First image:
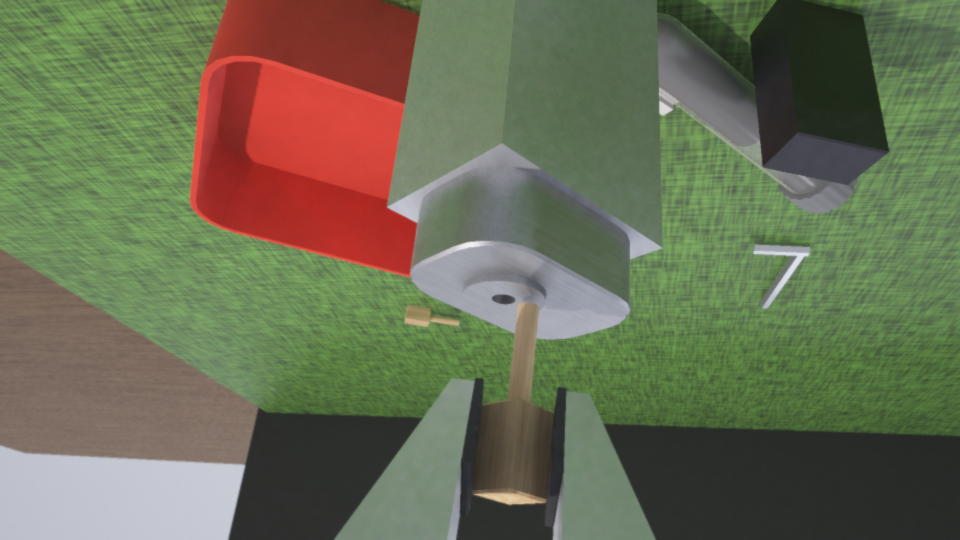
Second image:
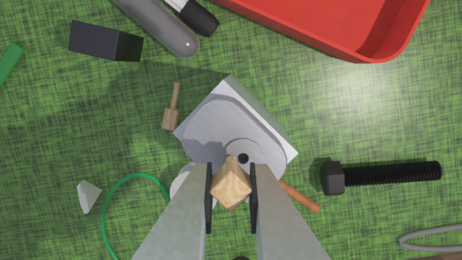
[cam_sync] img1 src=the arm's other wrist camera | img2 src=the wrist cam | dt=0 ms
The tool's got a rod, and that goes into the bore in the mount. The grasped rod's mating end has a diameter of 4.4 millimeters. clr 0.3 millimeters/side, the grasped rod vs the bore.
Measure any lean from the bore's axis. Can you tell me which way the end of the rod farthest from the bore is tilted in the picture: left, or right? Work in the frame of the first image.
Left

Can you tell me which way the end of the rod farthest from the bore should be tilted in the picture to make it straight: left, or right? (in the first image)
Right

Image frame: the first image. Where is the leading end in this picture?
(528, 306)

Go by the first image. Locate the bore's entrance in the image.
(503, 299)

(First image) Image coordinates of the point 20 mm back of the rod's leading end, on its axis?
(518, 401)

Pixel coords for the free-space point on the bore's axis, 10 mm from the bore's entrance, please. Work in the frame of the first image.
(499, 344)

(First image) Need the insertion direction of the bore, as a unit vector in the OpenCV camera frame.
[0.09, -0.89, 0.44]

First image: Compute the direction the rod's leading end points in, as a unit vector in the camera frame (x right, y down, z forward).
[0.12, -0.89, 0.44]

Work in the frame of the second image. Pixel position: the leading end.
(230, 160)

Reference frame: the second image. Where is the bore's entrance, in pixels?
(243, 158)

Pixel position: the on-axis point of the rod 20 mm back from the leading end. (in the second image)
(230, 175)

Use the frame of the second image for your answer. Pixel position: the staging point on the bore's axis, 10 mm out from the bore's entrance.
(243, 165)

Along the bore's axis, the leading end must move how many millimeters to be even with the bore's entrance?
1.5 mm

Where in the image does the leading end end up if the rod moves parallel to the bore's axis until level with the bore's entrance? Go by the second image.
(231, 159)

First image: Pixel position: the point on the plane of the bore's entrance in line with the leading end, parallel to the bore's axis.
(528, 300)
